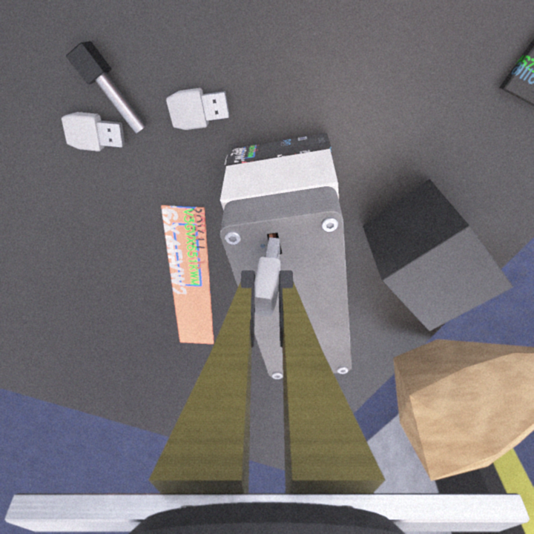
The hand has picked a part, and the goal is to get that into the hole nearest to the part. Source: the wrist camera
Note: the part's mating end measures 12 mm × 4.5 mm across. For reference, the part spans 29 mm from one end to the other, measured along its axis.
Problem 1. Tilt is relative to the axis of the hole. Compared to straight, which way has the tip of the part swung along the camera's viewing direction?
Toward the camera
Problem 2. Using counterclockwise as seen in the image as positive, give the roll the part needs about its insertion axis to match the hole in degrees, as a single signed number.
11
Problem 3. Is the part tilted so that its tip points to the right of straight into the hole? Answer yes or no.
yes
